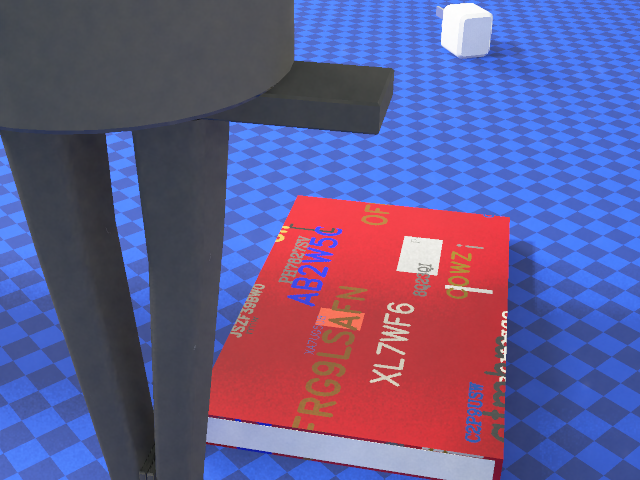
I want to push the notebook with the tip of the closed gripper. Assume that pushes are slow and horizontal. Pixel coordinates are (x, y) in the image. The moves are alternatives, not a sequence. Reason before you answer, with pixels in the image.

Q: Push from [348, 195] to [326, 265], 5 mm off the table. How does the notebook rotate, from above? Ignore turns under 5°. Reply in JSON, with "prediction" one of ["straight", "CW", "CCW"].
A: Center of mass: [377, 311]
Looking along the push, its line passes 23 mm right of the center of mass.
Pushing on the right turns it counterclockwise.
Answer: {"prediction": "CCW"}

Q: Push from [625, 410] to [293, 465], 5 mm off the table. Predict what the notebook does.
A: Center of mass: [377, 311]
Looking along the push, its line passes 65 mm left of the center of mass.
Pushing on the left turns it clockwise.
Answer: It slides, and turns clockwise by about 35° (seen from above).
